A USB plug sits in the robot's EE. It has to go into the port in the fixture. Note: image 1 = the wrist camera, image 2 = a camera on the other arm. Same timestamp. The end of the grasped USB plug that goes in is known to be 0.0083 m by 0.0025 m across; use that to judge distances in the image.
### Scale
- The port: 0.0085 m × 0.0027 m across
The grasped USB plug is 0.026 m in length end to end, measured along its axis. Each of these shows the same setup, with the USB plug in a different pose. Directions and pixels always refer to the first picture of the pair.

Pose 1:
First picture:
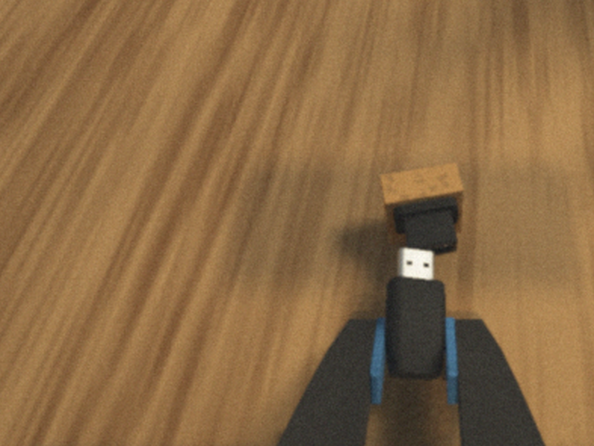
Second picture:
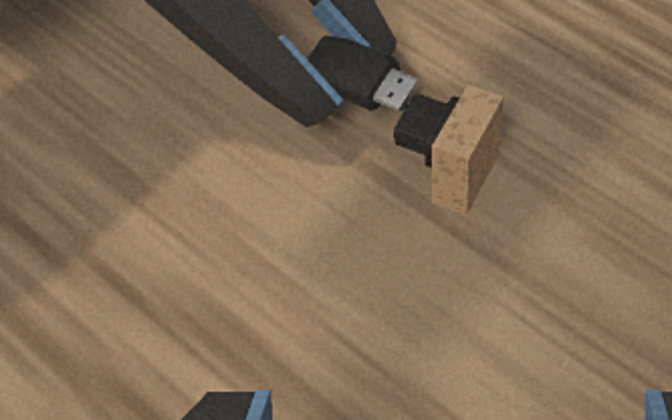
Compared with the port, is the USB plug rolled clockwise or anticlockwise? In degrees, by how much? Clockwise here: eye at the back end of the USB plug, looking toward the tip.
Clockwise, 19 deg

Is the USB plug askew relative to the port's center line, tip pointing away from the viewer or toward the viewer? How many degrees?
Toward, 7 deg

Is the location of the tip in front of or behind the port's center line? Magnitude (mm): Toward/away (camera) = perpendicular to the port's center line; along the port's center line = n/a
In front, 2.9 mm

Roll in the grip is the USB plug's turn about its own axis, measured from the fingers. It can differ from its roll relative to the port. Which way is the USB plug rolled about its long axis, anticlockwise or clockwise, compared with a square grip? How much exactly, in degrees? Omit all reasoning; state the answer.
Clockwise, 19 deg

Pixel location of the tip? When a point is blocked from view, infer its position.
(416, 251)

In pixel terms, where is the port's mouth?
(433, 250)

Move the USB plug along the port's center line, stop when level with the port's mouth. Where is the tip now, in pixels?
(415, 248)

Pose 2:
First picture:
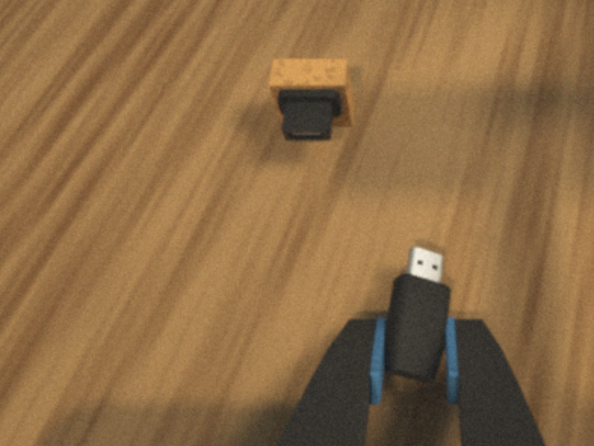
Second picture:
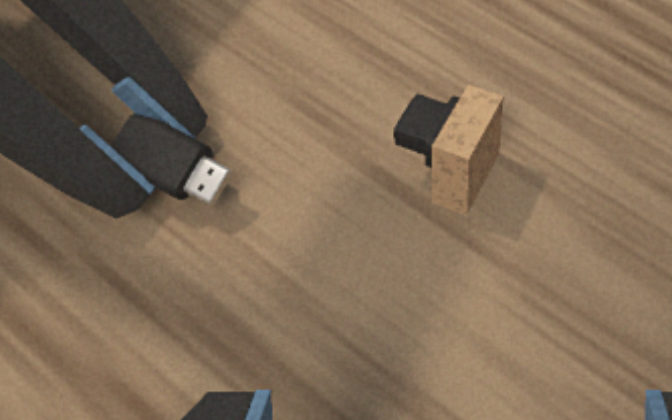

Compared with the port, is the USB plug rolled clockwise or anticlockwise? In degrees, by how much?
Clockwise, 27 deg

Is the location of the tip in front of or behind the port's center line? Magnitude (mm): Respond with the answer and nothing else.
Behind, 0.9 mm

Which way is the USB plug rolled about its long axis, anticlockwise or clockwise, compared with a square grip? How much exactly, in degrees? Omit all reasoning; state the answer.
Clockwise, 27 deg

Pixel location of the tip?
(427, 251)

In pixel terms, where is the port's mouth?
(306, 135)

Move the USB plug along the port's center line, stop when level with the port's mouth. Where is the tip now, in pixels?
(427, 144)

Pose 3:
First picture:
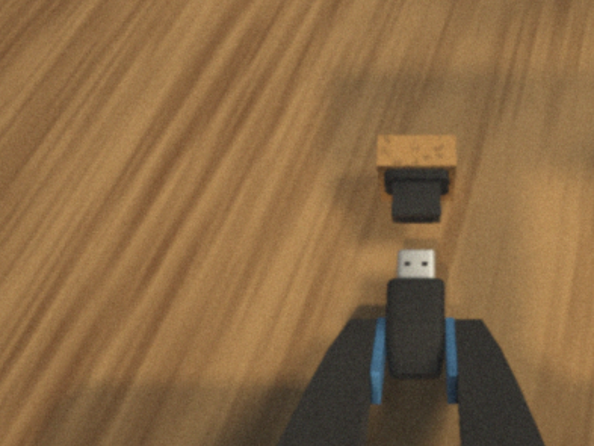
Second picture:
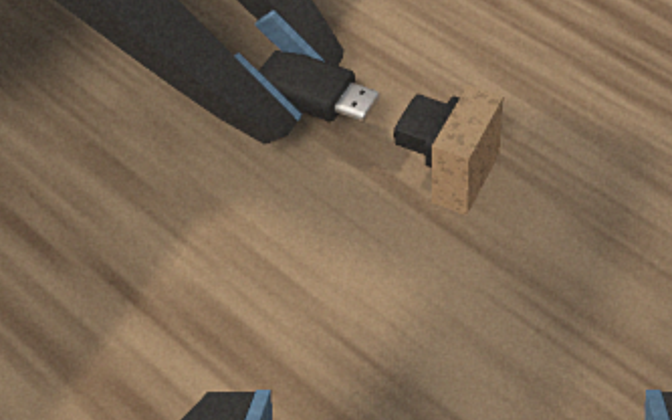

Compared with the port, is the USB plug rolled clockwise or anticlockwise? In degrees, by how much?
0 deg

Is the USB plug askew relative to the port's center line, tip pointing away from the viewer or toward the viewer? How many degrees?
0 deg

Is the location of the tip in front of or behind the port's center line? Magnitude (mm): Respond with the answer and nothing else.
0.0 mm

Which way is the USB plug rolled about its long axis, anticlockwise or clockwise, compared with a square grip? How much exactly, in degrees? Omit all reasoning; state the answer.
0 deg

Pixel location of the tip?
(416, 251)

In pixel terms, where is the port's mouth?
(416, 219)

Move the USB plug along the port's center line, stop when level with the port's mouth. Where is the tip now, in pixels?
(416, 219)
